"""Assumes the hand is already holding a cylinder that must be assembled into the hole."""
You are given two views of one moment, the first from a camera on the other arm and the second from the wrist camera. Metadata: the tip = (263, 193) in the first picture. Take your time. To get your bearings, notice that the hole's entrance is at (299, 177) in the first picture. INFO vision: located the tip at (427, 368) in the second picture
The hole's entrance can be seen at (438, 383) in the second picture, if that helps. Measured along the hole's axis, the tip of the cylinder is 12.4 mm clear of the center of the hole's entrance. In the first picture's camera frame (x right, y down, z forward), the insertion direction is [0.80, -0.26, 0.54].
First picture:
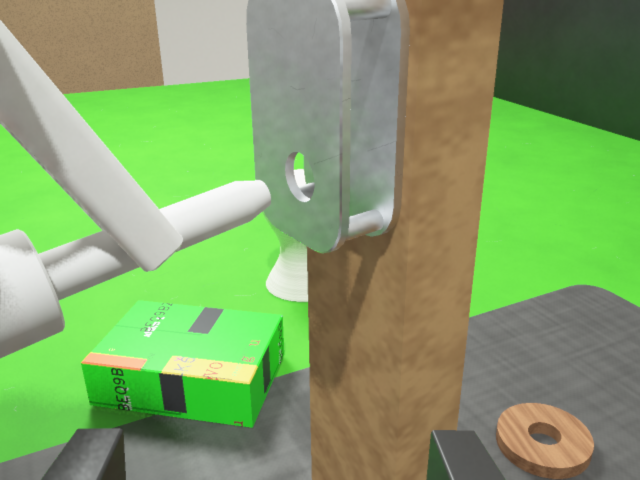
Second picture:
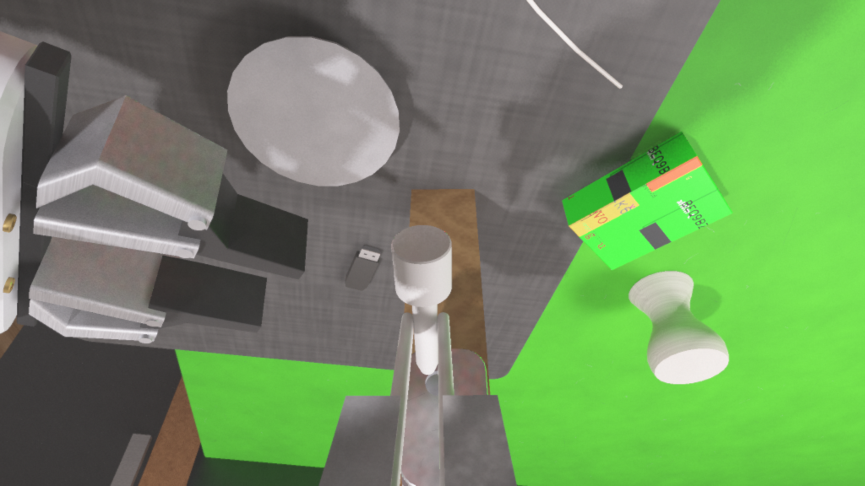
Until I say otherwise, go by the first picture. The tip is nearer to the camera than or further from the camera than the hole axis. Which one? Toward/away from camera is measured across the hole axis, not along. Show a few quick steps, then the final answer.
The first picture: tip at (263, 193), hole at (299, 177)
The second picture: tip at (427, 368), hole at (438, 383)
Let g be the gap along the axis, d the offset away from the first picture's camera, and s the offset downward in the first picture
s ≈ 1.5 mm
In the first picture it looks 8.2 mm out along the axis: 0.84 g + 0.54 d = 8.2
In the second picture it looks -4.5 mm across the axis (right is positive): 0.92 d - 0.4 s = -4.5
Solving: g = 12.5 mm, d = -4.2 mm
Answer: nearer
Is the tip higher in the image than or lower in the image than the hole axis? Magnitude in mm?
lower, 1.5 mm
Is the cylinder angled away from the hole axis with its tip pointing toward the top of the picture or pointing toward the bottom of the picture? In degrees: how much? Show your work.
Tip at (263, 193)
50 mm back along its center line: (16, 289)
If it were straight, that would be at (6, 260)
The difference has a component of 31.5 px toward the bottom of the picture
At about 6.01 px/mm, that's 31.5 / 6.01 = 5.2 mm
Its rear end leans asin(5.2 / 50) = 6° that way, so its tip points toward the top of the picture
Answer: up, 6°
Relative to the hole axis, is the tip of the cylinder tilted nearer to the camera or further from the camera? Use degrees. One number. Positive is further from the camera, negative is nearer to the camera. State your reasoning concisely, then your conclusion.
If it were straight, the cylinder would be seen about 61° from end-on
It's seen about 63° from end-on
Its rear end leans 63 - 61 = 2° further from the camera, so its tip points nearer to the camera
Answer: -2
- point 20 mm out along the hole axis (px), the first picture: (220, 196)
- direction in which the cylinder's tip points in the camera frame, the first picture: [0.78, -0.36, 0.50]
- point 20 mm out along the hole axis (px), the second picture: (438, 357)
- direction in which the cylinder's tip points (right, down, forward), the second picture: [0.02, 0.77, 0.64]
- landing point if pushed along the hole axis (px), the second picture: (428, 383)
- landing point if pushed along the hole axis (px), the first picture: (311, 181)
